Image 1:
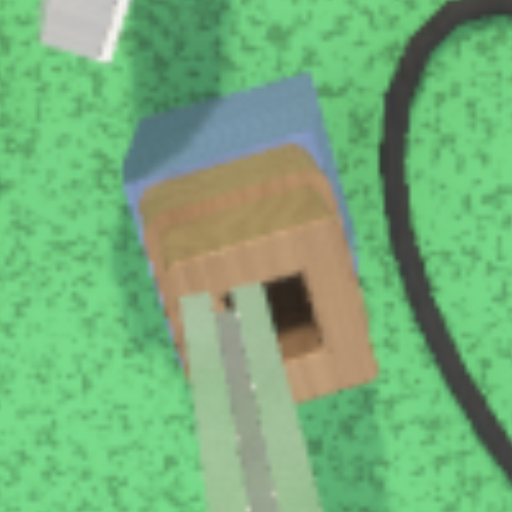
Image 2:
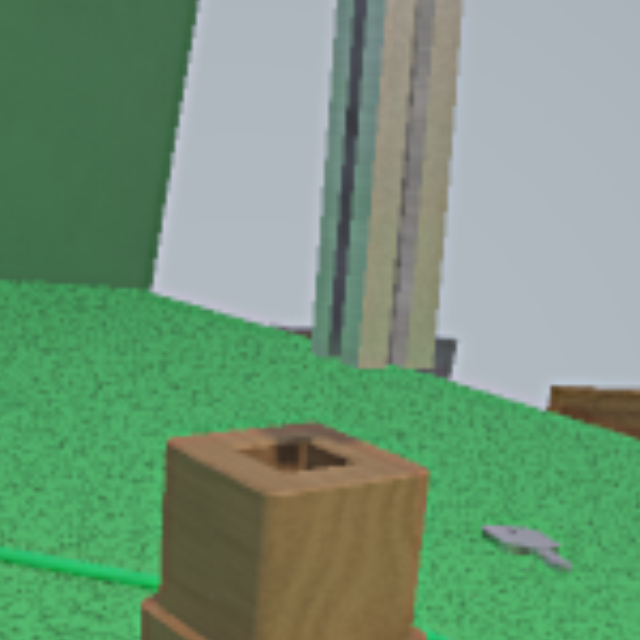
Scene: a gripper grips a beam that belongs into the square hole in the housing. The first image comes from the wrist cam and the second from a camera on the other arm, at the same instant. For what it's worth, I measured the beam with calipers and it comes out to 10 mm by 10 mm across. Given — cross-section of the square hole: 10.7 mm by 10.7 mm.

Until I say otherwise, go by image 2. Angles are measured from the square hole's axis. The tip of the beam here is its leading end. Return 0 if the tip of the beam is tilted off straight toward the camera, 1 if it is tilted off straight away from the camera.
0
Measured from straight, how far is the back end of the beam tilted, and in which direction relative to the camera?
3°, away from the camera
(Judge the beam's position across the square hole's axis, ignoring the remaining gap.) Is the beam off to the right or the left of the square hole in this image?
The right
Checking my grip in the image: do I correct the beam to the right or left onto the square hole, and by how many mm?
Left, 7.6 mm
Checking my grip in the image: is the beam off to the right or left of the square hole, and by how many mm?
Right, 7.6 mm
